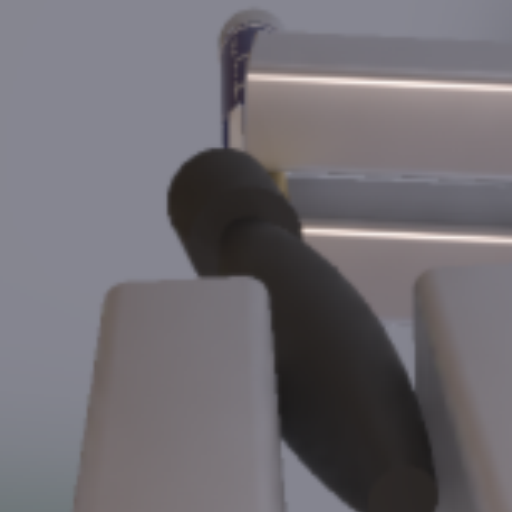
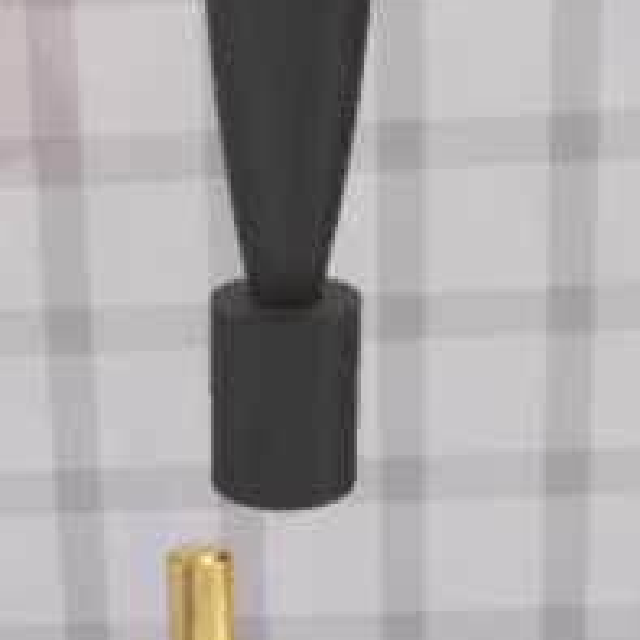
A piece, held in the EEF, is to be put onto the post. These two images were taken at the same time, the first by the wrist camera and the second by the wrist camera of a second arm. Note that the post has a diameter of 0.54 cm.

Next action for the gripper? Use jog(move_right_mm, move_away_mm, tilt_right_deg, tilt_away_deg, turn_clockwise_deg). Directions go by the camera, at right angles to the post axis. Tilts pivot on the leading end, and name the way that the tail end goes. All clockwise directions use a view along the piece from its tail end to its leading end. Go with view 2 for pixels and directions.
jog(-7.1, -6.6, -1, 9, 0)
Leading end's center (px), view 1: (220, 199)
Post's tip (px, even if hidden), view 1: (272, 256)
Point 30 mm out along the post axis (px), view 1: (279, 348)
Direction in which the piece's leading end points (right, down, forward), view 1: [-0.21, -0.26, 0.94]
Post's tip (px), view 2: (198, 549)
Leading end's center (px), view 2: (283, 482)
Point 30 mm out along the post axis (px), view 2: (187, 172)
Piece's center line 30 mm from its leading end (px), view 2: (287, 122)
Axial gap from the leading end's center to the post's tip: 3.7 mm
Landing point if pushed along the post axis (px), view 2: (284, 525)
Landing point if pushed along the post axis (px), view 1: (220, 190)
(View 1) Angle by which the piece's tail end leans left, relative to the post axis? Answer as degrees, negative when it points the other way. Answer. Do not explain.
-9
